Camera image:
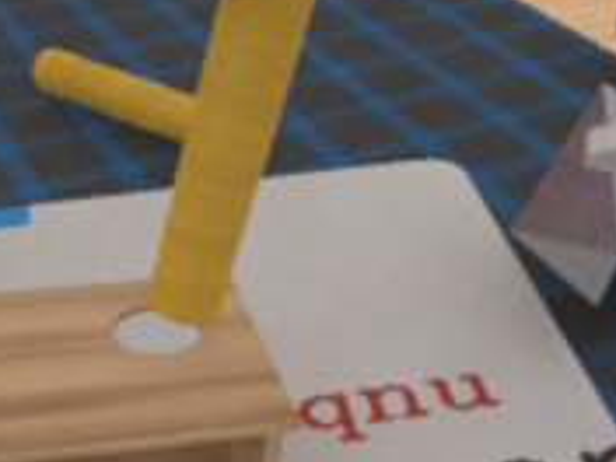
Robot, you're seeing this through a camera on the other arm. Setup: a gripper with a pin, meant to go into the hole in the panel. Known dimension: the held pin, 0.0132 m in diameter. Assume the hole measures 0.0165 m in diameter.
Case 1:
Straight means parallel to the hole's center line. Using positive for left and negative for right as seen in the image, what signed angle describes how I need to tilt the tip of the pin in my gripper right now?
-12°
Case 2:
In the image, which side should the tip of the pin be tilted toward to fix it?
Right
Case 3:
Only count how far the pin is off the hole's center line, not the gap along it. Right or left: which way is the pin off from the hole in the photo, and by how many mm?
Right, 5 mm
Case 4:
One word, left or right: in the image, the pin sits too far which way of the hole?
right
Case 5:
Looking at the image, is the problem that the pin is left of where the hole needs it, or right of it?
It's right of it.
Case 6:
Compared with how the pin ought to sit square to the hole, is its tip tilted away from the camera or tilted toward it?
Away from the camera
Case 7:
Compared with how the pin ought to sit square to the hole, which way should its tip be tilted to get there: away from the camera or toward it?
Toward it
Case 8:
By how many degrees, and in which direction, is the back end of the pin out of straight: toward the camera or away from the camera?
2°, toward the camera
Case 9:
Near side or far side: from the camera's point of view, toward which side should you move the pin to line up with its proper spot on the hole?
Far side
